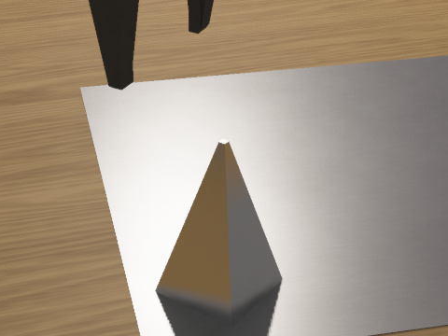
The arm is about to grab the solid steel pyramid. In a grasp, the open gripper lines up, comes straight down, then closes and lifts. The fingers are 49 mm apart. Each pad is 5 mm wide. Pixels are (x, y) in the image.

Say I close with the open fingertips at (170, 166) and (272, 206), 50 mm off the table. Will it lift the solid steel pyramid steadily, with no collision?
Yes.
